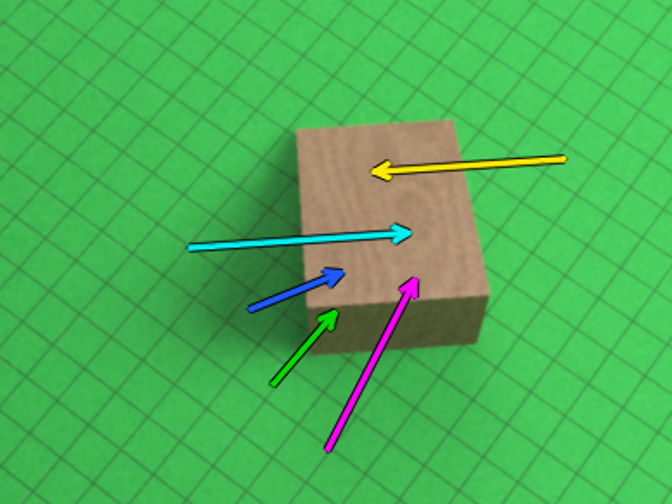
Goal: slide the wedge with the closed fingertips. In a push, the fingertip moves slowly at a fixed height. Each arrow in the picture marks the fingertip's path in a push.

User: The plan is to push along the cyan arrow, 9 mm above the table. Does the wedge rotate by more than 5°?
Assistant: Yes.
